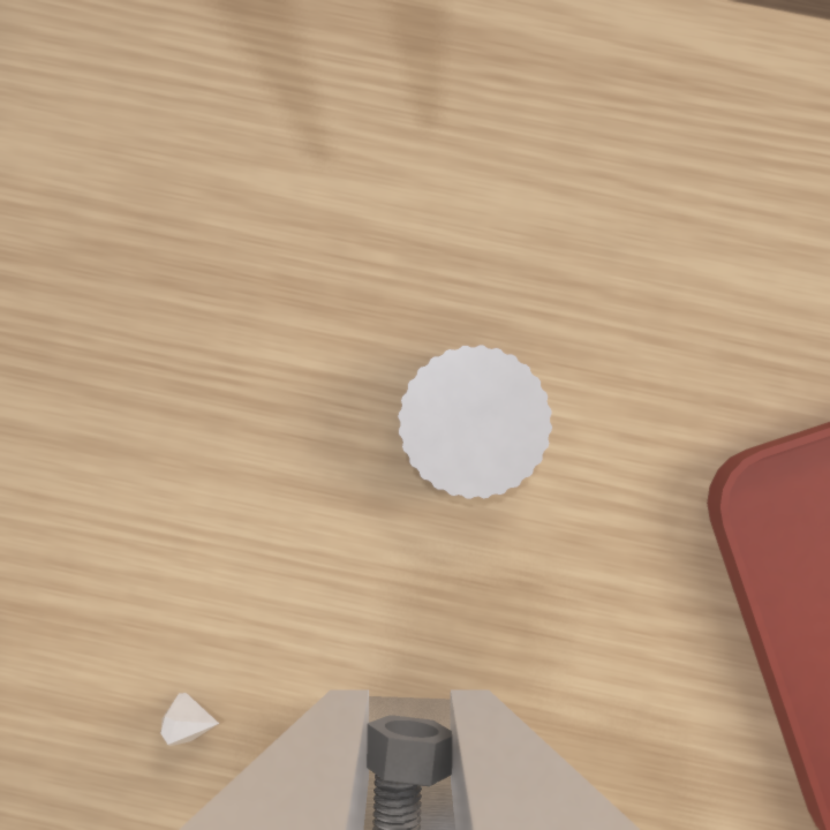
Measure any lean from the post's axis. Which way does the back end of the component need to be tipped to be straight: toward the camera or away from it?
The back end needs to be tipped toward the camera.

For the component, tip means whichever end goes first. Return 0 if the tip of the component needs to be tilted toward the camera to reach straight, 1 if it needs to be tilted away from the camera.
1

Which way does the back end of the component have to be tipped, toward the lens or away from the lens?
Toward the lens

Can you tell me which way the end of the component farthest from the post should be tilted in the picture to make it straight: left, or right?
Left

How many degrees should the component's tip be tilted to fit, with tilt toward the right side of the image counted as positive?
5°

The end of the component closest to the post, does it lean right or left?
It leans left.

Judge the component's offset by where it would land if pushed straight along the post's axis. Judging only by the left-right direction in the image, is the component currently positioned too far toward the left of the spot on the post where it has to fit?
No

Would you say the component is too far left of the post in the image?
No

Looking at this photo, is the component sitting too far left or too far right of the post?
It's sitting too far right.
